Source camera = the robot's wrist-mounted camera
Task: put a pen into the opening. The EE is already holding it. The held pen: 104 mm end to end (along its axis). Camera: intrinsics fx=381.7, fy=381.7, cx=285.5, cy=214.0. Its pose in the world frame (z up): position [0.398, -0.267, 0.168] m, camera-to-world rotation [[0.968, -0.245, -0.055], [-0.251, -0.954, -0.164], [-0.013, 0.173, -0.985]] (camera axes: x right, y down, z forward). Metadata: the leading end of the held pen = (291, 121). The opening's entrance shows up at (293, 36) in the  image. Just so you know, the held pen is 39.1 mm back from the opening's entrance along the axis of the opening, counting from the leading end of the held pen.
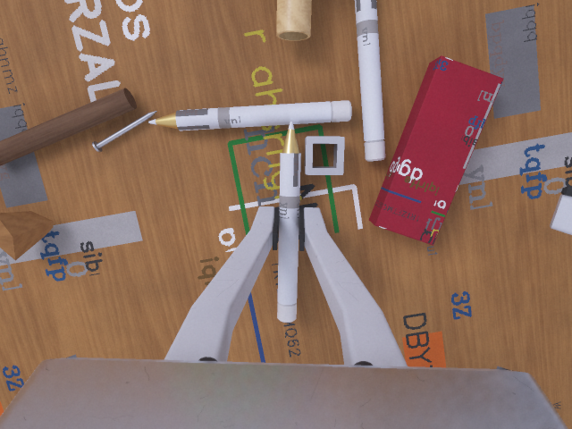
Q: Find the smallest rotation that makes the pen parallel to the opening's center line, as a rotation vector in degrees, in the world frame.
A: [0, 0, 0]

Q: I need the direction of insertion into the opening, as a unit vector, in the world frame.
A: [0.27, 0.96, 0.00]

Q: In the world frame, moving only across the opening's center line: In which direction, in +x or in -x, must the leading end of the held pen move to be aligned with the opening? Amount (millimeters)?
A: 0 mm

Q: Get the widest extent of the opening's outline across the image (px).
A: 29 px

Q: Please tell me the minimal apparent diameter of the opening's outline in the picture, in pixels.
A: 8 px

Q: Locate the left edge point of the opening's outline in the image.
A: (278, 36)

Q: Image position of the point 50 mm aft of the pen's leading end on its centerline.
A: (289, 221)

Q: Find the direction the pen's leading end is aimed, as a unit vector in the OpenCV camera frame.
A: [0.02, -0.98, -0.17]

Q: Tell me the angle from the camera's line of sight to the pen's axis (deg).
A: 86 deg

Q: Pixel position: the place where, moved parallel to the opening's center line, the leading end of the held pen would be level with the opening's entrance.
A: (293, 36)

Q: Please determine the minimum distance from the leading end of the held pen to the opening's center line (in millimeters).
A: 1 mm
